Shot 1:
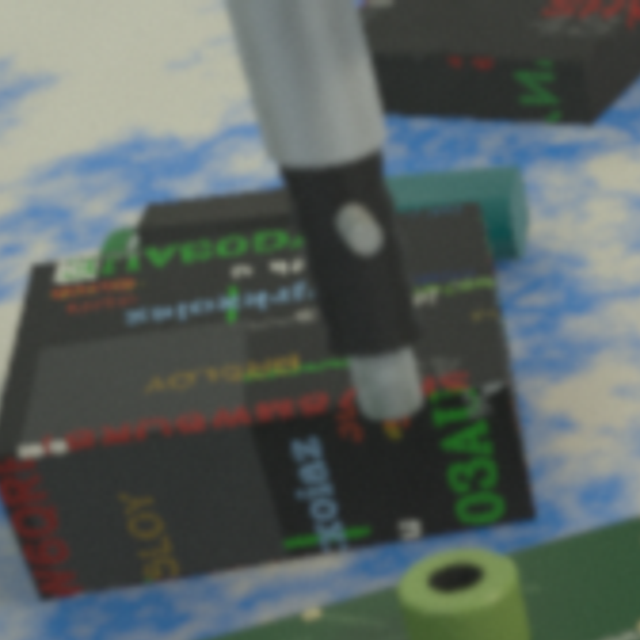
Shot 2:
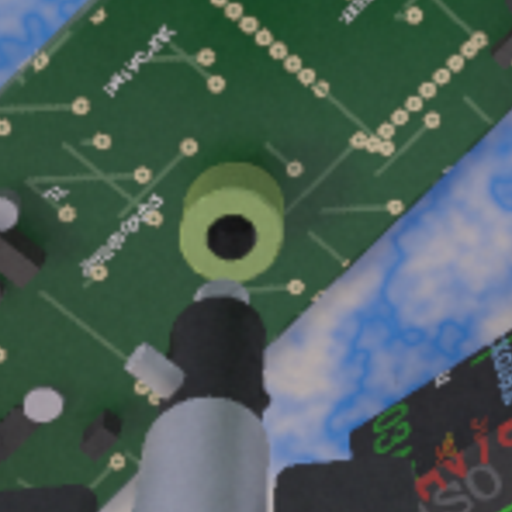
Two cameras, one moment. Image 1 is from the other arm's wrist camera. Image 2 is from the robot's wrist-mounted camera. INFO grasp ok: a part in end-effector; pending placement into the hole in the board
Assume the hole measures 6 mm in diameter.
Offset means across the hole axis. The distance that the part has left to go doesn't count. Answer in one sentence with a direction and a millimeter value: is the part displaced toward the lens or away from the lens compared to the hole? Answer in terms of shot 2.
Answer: It is displaced 3.0 mm toward the lens.
